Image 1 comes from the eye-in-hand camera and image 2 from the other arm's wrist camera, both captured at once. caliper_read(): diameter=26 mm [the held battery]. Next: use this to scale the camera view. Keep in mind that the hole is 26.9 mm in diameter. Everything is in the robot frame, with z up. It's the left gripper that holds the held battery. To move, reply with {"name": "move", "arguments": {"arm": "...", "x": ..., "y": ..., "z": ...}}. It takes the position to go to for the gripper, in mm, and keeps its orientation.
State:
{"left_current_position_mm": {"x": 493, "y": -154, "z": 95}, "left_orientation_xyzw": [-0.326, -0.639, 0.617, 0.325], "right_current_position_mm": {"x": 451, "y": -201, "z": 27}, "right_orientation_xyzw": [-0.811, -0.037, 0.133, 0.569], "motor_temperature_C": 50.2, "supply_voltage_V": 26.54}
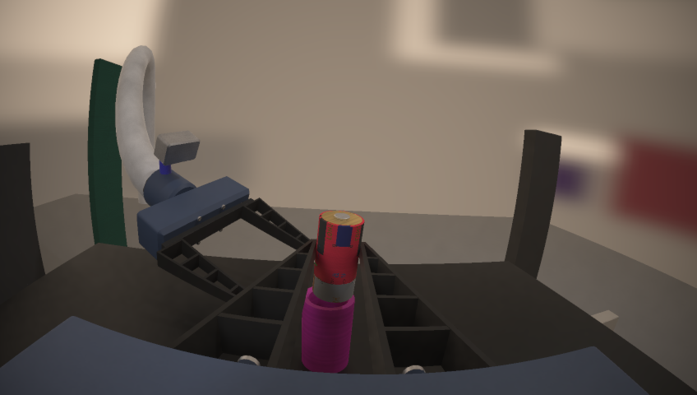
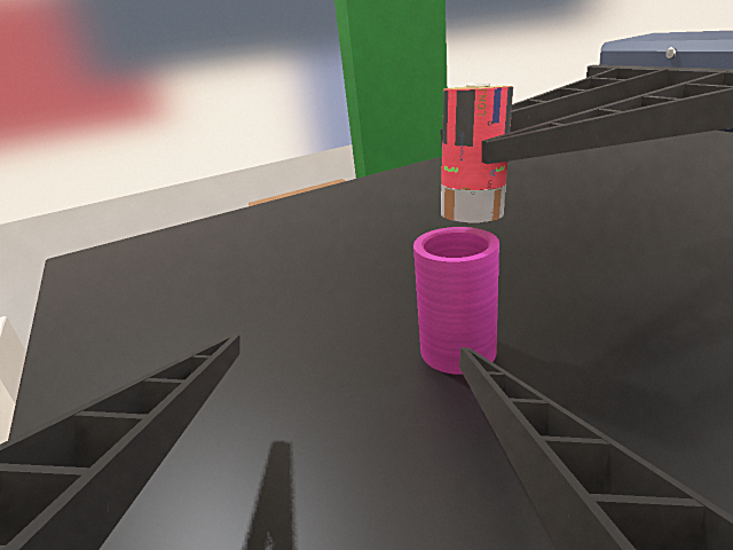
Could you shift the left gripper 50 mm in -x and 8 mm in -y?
{"name": "move", "arguments": {"arm": "left", "x": 443, "y": -162, "z": 95}}

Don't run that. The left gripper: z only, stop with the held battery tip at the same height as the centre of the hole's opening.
{"name": "move", "arguments": {"arm": "left", "x": 493, "y": -154, "z": 85}}

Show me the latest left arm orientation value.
[-0.326, -0.639, 0.617, 0.325]
